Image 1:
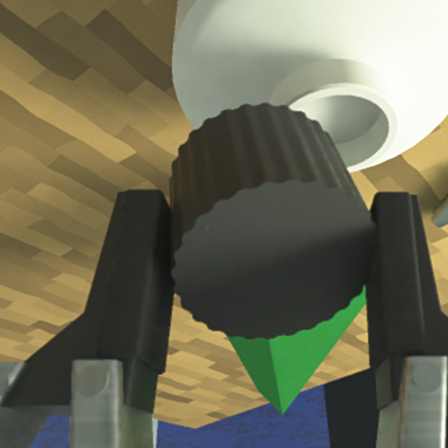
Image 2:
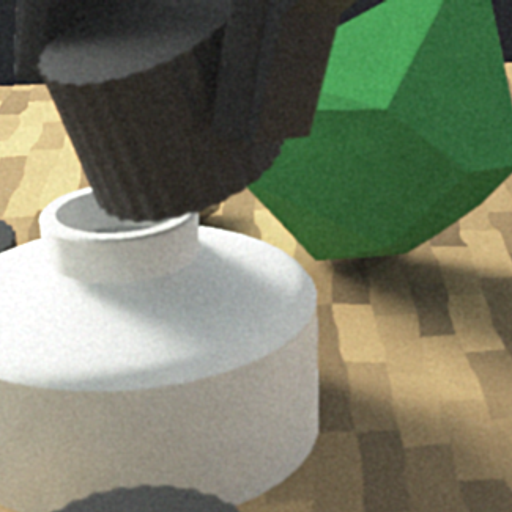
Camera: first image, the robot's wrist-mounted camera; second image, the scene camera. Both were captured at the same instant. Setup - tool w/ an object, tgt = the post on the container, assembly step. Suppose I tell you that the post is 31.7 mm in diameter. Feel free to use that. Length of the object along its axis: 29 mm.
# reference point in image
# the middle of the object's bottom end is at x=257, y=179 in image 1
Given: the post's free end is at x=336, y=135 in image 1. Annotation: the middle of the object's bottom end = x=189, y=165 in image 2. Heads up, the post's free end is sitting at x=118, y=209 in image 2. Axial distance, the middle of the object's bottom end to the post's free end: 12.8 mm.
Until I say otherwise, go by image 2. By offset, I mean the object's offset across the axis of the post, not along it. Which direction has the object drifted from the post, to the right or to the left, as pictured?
It has drifted to the right.

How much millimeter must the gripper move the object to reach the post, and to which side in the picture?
14 mm to the left
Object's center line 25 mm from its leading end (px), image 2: x=143, y=46

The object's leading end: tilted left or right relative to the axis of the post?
Right

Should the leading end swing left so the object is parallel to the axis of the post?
Yes

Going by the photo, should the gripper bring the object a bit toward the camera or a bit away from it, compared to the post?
A bit away from the camera, 13 mm.
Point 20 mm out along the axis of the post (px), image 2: x=110, y=112
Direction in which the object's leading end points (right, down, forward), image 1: [-0.25, -0.53, 0.81]
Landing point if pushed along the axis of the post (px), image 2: x=192, y=228
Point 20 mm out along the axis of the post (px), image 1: x=348, y=201
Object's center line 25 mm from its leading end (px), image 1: x=277, y=254
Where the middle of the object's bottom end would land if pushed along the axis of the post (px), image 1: x=255, y=137

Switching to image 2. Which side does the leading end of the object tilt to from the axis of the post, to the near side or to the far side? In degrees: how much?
Far side, 8 degrees
